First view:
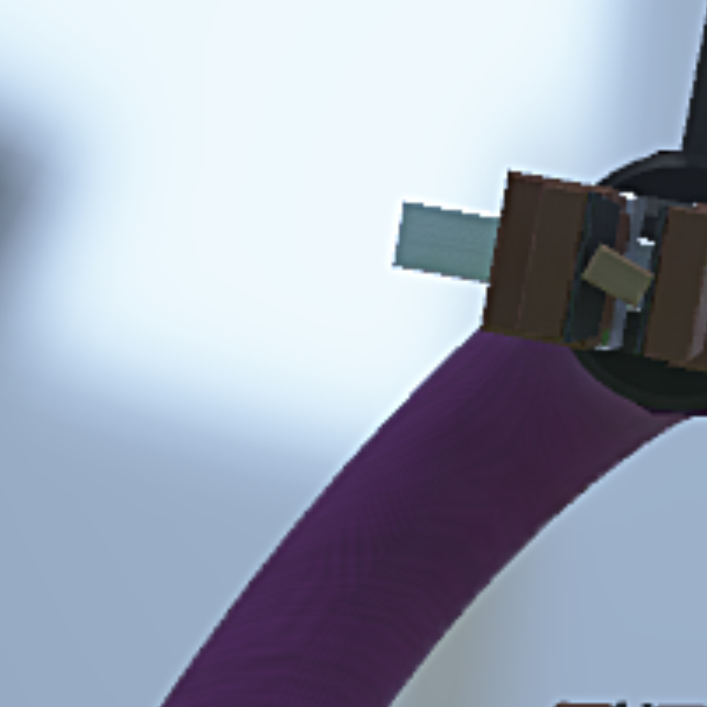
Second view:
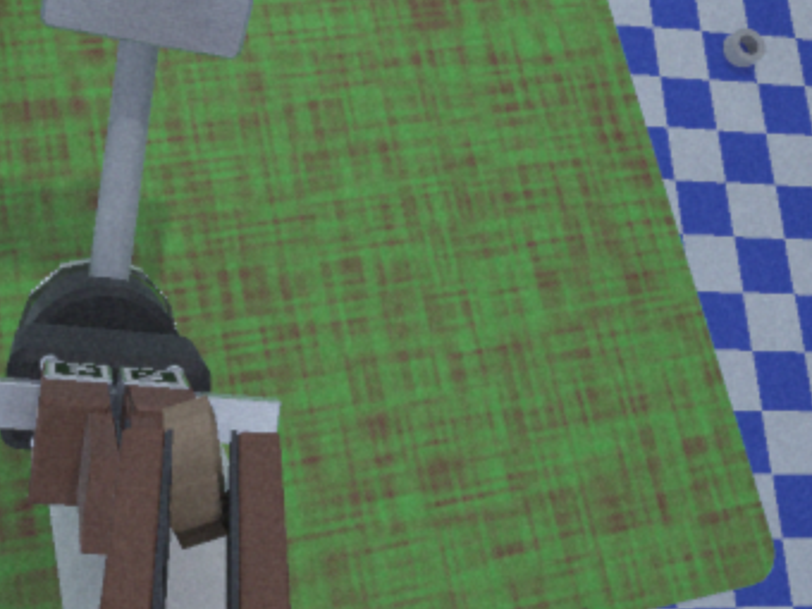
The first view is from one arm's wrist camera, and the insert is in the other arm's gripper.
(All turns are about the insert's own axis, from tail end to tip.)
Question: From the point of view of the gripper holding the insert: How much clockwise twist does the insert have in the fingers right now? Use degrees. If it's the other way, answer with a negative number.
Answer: -20
